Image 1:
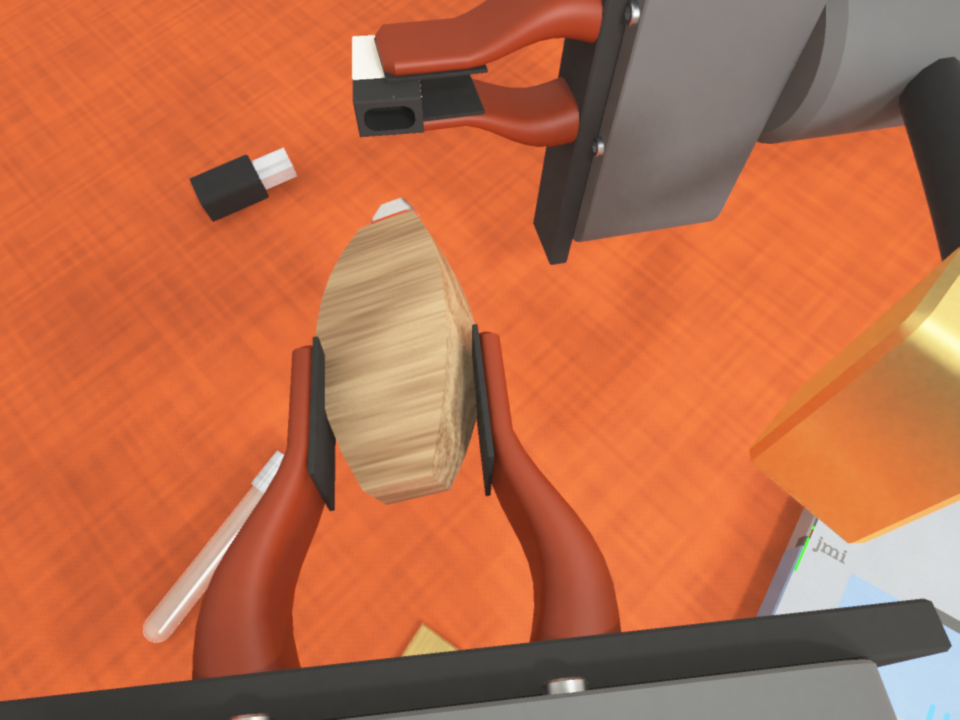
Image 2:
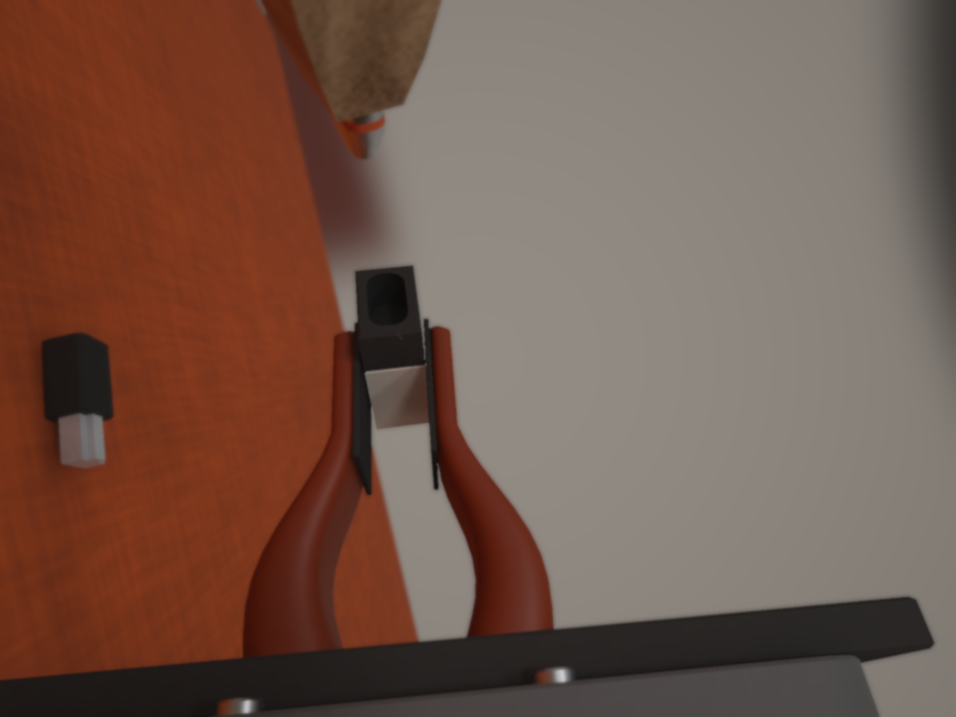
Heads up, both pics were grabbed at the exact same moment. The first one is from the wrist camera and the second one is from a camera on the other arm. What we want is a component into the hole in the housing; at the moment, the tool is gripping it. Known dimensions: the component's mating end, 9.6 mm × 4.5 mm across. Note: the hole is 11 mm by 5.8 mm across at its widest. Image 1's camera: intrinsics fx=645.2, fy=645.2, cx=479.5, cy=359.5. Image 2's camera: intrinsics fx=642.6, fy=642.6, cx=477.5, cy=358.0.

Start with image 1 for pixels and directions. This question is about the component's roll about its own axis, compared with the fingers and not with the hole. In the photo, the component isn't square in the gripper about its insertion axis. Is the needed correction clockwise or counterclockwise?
Clockwise

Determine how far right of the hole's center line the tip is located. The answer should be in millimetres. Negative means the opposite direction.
0.0

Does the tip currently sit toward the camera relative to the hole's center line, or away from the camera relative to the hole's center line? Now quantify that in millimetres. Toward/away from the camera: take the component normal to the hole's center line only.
away, 0.6 mm

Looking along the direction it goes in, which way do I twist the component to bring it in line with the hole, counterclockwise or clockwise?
Twist it 20° clockwise.

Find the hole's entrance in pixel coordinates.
(389, 118)

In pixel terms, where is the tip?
(393, 206)

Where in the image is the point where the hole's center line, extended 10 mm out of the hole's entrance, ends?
(391, 150)

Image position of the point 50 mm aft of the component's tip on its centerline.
(405, 439)

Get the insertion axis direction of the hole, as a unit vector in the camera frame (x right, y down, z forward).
[-0.10, -0.85, 0.52]

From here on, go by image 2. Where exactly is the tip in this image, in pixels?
(360, 145)

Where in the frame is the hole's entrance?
(386, 298)

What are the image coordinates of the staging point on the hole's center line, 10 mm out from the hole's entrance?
(379, 246)

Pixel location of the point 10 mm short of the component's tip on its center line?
(347, 61)

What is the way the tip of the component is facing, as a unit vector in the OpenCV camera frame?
[-0.01, 0.64, 0.77]

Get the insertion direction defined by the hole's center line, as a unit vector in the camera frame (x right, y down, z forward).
[-0.01, 0.64, 0.77]

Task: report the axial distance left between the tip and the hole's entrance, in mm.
25.4 mm

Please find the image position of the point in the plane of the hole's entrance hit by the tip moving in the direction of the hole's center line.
(383, 298)

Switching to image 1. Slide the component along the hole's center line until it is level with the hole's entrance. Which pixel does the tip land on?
(389, 121)

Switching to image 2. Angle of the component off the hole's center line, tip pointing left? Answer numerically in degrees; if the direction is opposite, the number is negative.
0
